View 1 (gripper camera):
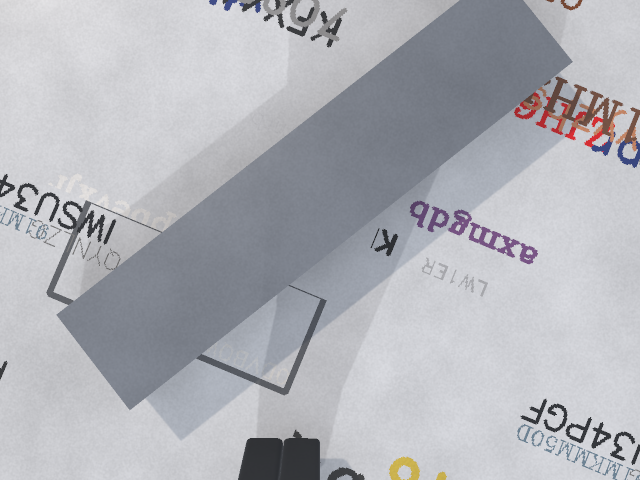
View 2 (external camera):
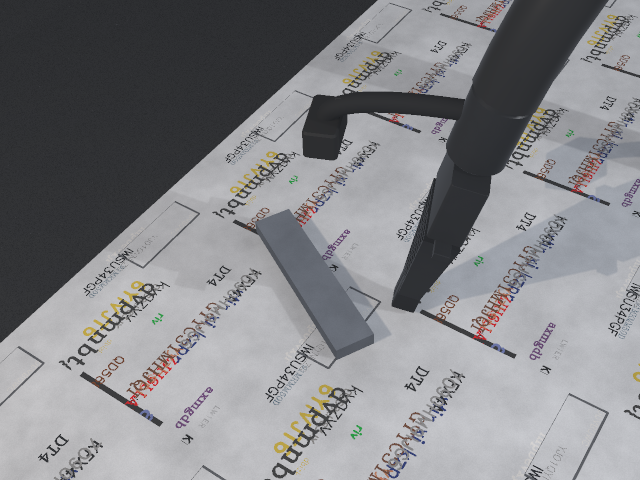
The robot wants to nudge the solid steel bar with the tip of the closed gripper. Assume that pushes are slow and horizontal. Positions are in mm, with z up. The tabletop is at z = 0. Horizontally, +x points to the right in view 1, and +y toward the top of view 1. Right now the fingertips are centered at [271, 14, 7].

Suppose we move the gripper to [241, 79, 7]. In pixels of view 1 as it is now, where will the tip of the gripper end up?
[179, 242]

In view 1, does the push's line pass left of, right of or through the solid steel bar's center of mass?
Left of it

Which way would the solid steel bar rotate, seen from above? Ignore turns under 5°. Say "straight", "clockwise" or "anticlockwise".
clockwise
